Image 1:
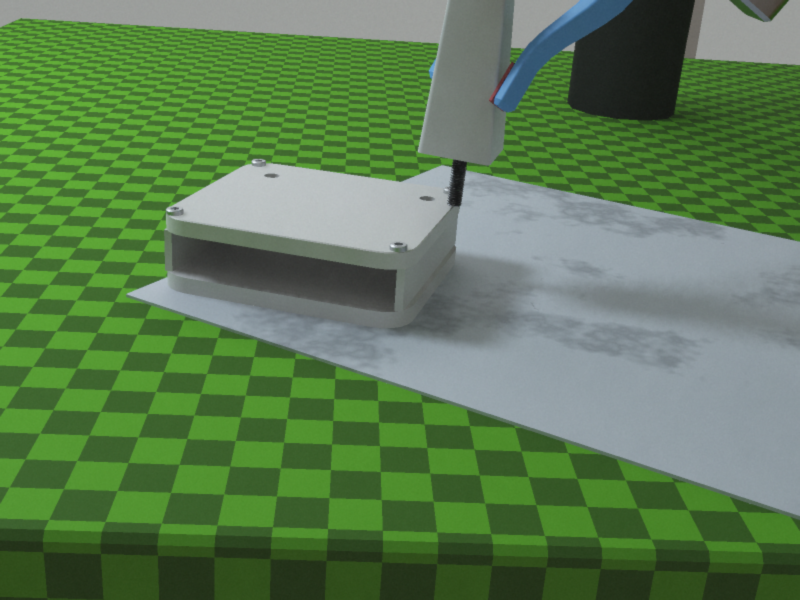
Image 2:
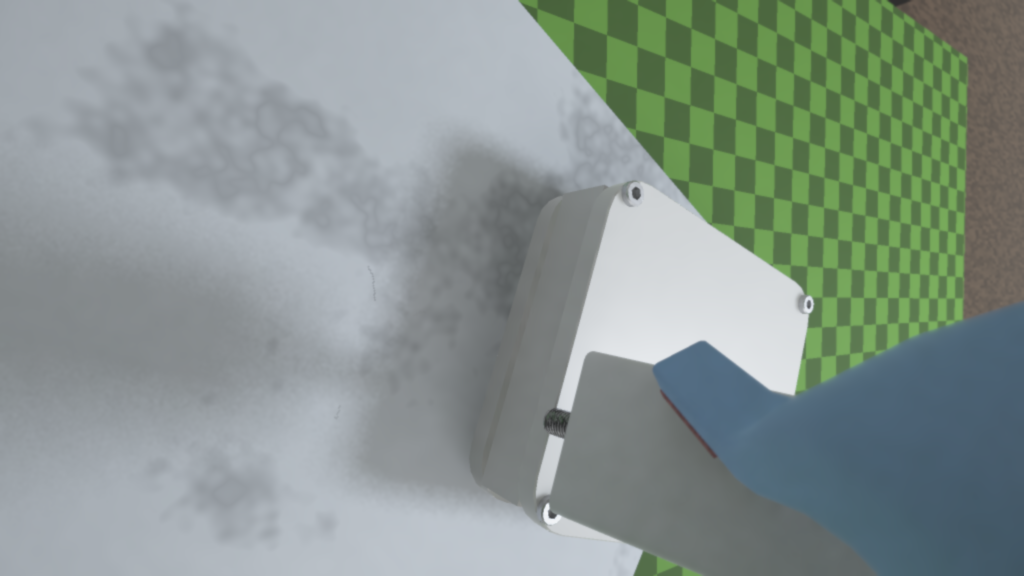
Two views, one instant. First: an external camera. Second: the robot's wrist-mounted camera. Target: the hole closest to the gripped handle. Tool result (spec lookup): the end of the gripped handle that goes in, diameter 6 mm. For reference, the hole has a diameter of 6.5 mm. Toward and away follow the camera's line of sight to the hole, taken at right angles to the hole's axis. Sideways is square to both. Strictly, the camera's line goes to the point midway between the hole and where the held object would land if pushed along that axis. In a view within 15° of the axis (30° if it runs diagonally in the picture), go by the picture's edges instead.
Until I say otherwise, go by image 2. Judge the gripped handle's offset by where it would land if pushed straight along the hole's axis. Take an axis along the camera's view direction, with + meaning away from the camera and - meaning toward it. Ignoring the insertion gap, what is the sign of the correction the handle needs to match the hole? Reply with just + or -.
+
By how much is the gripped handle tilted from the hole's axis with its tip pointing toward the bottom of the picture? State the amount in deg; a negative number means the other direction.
1
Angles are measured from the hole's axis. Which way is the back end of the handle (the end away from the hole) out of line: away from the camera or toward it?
Toward it
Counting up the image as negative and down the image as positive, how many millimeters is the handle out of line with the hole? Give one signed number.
-5 mm
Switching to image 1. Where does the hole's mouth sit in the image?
(427, 198)
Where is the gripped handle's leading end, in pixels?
(454, 204)
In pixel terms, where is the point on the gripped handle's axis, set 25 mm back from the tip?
(462, 143)
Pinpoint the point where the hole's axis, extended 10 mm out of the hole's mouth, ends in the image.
(429, 174)
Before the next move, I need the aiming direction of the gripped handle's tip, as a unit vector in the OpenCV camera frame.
[-0.11, 0.91, 0.41]
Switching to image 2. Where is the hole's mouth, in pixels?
(583, 456)
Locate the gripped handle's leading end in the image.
(553, 420)
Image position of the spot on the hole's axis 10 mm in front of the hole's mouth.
(615, 469)
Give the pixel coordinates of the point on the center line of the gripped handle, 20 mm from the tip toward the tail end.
(616, 440)
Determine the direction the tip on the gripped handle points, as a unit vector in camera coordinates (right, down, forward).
[-0.52, 0.02, 0.85]
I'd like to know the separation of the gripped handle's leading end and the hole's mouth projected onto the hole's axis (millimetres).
1
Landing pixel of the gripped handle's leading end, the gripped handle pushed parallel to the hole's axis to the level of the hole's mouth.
(550, 420)
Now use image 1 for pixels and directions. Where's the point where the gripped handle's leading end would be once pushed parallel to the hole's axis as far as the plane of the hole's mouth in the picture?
(453, 207)
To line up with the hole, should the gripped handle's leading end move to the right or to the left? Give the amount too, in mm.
11 mm left
